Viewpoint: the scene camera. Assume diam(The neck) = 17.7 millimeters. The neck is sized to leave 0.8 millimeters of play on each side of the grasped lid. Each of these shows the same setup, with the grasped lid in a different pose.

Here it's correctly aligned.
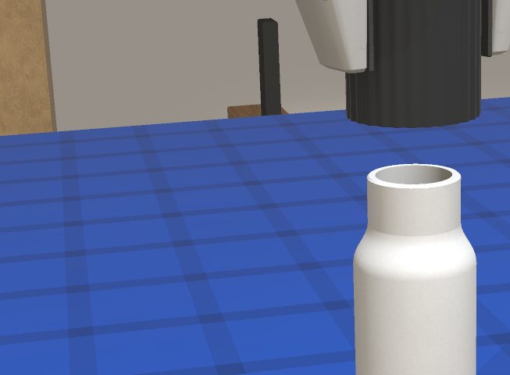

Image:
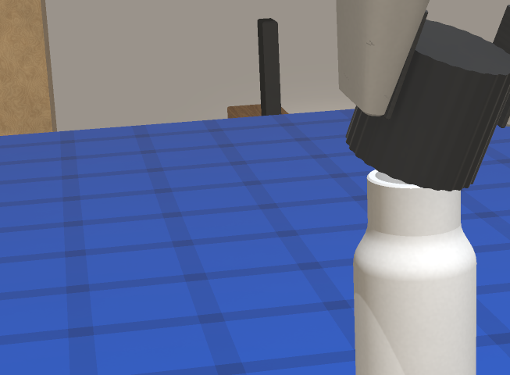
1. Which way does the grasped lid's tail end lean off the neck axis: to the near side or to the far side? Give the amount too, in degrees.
Near side, 9 degrees
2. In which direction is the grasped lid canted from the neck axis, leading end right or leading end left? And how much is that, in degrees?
Left, 19 degrees
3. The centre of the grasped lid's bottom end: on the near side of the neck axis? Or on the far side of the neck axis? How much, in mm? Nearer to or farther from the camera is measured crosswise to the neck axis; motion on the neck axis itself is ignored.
Near side, 5.4 mm
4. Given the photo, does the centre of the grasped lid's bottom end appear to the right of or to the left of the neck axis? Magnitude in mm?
Left, 0.6 mm
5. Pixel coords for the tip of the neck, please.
(413, 174)
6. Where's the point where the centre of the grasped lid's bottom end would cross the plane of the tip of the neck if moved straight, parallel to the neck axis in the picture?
(410, 181)
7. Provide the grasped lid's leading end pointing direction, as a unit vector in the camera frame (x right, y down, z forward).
[-0.27, 0.87, 0.42]

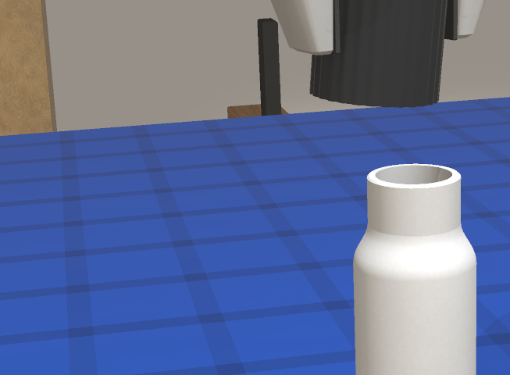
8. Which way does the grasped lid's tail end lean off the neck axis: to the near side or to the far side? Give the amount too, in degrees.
Far side, 2 degrees
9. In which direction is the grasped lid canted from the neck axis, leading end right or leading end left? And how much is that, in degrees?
Left, 5 degrees
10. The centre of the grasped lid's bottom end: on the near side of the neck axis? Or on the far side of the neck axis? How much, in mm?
Far side, 7.4 mm
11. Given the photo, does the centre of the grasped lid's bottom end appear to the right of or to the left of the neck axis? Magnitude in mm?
Left, 7.4 mm
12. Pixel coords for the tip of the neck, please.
(413, 174)
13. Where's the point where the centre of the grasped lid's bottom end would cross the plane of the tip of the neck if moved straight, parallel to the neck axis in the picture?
(375, 165)
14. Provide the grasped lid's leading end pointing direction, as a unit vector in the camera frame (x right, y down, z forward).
[-0.05, 0.97, 0.24]

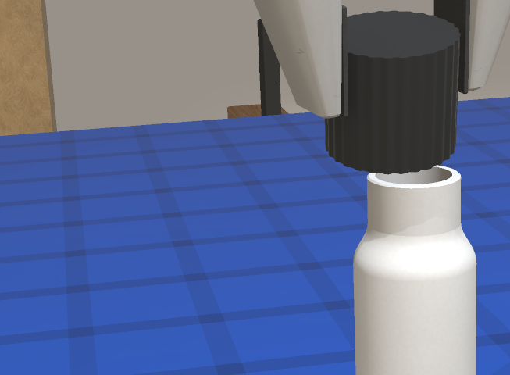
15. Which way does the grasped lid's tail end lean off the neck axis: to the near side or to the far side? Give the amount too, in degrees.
Near side, 13 degrees
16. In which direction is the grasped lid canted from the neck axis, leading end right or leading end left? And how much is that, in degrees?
Left, 1 degree
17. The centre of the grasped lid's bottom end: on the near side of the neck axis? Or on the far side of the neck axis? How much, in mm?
Far side, 3.4 mm
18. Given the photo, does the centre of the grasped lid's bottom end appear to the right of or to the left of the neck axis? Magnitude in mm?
Left, 4.4 mm
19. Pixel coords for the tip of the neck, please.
(413, 174)
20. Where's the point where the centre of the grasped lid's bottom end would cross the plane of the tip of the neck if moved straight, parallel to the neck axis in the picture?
(390, 170)
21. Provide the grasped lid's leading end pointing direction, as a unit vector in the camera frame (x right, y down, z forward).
[0.04, 0.88, 0.47]

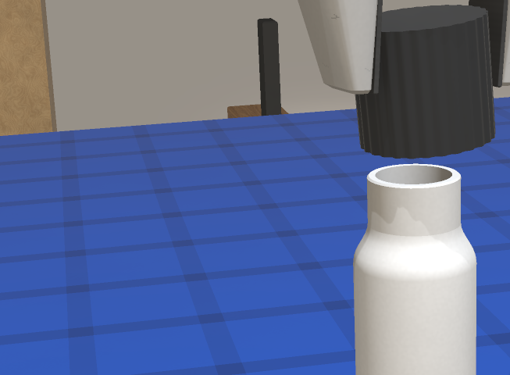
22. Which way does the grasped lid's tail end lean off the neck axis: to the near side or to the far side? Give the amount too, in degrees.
Near side, 3 degrees
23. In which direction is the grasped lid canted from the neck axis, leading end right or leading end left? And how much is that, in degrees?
Right, 4 degrees
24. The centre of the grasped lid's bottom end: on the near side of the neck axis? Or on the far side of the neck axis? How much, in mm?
Near side, 3.1 mm
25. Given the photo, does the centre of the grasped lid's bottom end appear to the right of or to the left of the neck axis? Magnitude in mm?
Right, 2.6 mm
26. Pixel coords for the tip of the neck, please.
(413, 174)
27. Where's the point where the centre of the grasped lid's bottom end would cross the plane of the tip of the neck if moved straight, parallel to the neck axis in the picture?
(427, 178)
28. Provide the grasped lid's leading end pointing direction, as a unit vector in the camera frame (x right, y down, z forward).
[0.12, 0.95, 0.30]

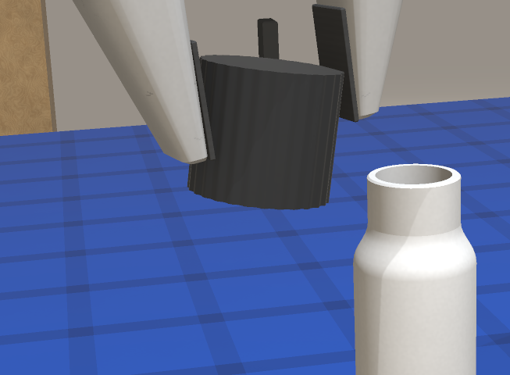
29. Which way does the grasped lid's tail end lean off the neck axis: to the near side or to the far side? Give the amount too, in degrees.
Far side, 4 degrees
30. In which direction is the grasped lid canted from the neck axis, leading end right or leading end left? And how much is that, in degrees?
Left, 8 degrees
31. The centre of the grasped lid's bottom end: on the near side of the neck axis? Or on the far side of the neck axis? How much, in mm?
Near side, 18.4 mm
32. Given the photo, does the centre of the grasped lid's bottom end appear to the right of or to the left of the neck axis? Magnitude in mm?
Left, 28.3 mm
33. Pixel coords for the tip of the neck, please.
(413, 174)
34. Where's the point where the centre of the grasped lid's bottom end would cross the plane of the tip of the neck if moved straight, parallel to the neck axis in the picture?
(258, 204)
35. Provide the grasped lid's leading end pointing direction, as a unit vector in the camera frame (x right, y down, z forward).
[-0.11, 0.97, 0.19]

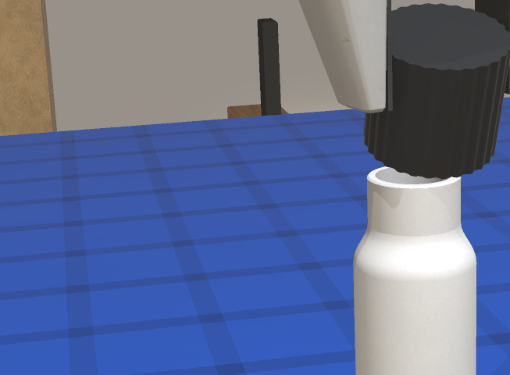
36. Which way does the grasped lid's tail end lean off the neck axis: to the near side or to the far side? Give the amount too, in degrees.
Near side, 21 degrees
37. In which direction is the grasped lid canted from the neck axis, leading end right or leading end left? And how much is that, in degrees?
Left, 6 degrees
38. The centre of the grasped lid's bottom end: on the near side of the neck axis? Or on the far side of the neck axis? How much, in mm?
Far side, 2.2 mm
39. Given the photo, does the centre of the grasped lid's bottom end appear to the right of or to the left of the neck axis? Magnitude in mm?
Right, 3.0 mm
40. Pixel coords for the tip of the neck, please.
(413, 174)
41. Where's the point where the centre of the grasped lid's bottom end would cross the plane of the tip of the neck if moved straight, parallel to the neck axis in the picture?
(429, 171)
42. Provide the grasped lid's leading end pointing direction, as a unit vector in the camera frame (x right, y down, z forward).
[-0.02, 0.81, 0.59]

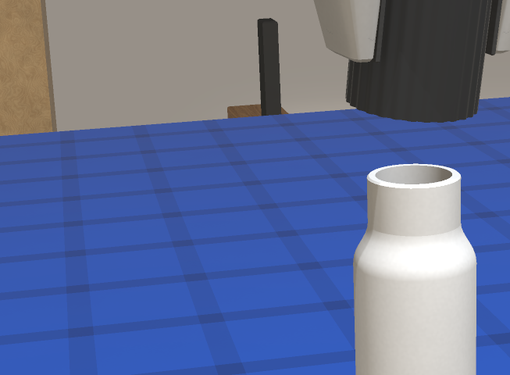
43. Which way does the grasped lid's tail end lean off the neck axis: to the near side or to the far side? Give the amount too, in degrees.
Near side, 4 degrees
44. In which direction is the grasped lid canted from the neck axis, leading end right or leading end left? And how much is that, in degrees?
Left, 7 degrees
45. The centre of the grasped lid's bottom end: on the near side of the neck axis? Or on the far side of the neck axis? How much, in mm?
Far side, 2.5 mm
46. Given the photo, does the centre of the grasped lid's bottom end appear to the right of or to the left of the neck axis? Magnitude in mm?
Left, 0.3 mm
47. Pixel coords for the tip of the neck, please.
(413, 174)
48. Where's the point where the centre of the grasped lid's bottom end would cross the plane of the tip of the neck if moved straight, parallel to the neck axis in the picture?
(411, 171)
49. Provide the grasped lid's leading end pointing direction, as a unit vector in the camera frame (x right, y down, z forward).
[-0.06, 0.94, 0.34]
